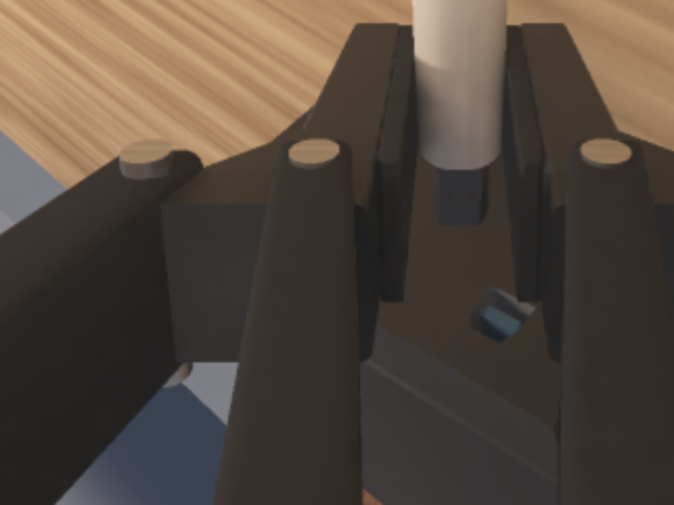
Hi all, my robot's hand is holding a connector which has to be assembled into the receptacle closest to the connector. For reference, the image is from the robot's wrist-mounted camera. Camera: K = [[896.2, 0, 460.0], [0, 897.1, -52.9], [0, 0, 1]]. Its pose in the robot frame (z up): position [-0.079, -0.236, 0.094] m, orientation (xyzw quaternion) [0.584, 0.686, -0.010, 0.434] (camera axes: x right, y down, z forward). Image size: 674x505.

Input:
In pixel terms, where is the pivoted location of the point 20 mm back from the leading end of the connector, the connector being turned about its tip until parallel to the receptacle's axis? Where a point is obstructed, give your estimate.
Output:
[428, 96]

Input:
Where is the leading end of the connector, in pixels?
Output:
[460, 205]

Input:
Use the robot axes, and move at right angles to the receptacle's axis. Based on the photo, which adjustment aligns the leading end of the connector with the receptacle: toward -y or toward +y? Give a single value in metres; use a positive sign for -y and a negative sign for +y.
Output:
-0.002

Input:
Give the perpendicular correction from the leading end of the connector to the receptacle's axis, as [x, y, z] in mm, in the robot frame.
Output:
[-0.4, 2.1, 0.4]

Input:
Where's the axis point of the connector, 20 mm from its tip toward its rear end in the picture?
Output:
[460, 99]

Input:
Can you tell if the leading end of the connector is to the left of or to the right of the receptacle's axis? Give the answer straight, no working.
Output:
left

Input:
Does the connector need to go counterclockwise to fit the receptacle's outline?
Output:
No

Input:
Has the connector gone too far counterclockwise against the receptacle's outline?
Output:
Yes

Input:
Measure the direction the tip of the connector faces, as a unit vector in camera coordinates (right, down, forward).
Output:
[0.00, 0.85, 0.53]

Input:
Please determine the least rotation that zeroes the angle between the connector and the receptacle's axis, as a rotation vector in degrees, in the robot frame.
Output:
[-1, 5, 11]

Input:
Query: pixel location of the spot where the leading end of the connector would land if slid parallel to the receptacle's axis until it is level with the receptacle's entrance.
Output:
[489, 307]

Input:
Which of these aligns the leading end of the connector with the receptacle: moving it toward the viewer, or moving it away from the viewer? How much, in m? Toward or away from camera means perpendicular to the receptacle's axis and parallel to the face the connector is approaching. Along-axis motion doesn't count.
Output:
toward, 0.002 m

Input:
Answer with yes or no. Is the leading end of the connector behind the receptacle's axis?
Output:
yes

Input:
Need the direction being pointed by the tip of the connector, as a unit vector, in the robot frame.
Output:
[1.00, -0.01, 0.08]

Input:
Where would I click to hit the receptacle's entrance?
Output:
[498, 315]

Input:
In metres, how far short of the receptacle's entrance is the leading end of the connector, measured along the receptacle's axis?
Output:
0.022 m

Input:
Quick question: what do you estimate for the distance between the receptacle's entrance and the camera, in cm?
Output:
14.7 cm
